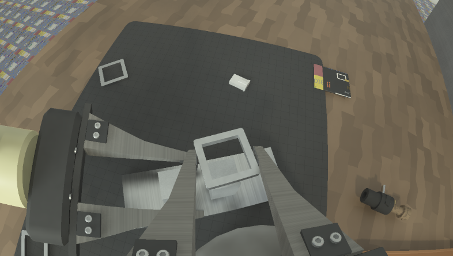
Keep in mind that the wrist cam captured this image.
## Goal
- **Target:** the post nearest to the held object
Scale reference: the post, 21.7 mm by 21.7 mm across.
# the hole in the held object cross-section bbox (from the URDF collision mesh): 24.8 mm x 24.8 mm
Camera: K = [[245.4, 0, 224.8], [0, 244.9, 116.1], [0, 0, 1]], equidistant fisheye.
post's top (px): (223, 173)
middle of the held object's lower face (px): (225, 159)
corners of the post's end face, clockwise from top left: (206, 163), (233, 157), (241, 183), (212, 189)
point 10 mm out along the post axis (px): (224, 169)
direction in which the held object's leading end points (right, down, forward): [-0.03, 0.56, 0.83]
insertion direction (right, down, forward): [-0.09, 0.52, 0.85]
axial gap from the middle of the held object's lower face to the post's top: 31.6 mm
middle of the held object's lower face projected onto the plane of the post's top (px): (221, 174)

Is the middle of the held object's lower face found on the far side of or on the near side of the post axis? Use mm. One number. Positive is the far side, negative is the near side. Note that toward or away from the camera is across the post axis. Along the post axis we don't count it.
-1.2

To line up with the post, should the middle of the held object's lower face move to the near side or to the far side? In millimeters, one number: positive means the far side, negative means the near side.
+1.2

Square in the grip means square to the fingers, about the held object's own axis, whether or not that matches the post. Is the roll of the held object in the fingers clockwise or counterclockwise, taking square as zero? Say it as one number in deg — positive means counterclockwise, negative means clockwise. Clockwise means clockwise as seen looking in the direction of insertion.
+13
